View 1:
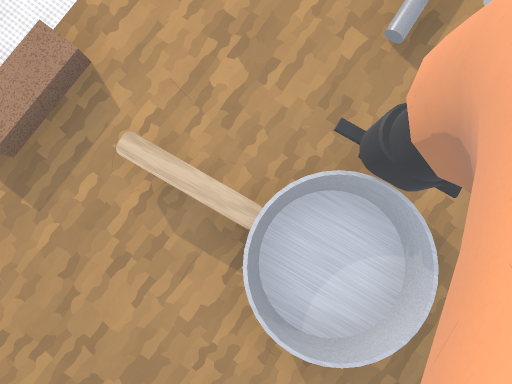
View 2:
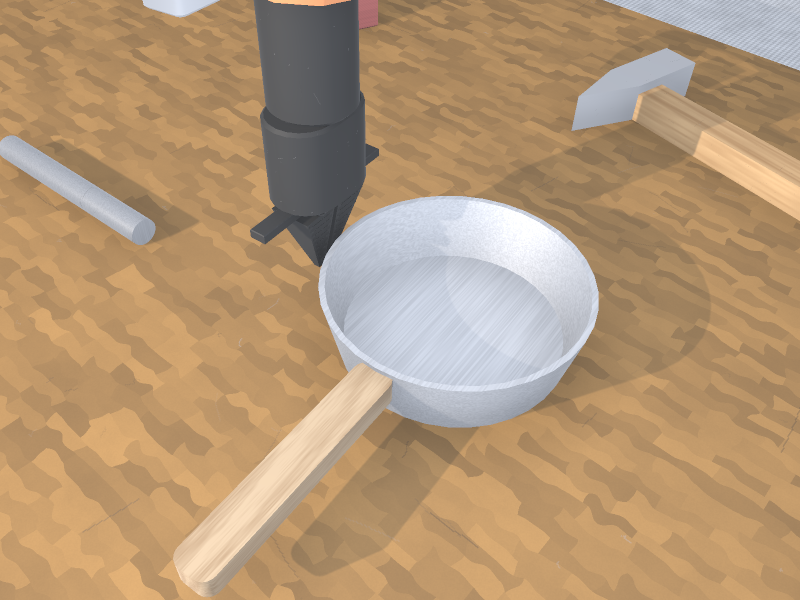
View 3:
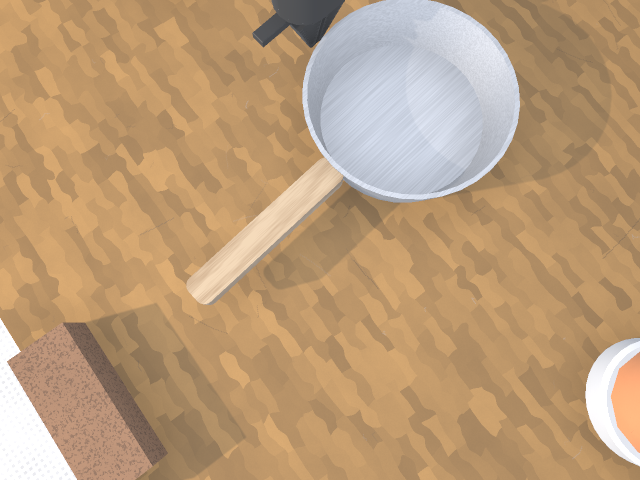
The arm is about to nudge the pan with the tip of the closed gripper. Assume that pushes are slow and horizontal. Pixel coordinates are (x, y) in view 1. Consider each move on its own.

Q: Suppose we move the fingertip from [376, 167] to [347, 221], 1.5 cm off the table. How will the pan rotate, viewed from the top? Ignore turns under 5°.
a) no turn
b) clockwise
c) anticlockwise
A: a

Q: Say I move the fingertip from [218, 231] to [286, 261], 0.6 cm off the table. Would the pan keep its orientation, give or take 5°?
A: No.

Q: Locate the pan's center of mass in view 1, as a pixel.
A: [324, 258]

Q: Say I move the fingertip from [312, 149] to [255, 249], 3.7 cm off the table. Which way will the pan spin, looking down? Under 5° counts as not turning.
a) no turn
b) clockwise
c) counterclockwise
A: c

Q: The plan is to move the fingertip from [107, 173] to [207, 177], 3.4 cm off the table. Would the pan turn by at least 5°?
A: Yes

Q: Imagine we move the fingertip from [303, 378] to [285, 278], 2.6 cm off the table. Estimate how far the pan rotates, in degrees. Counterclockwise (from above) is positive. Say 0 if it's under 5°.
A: -23
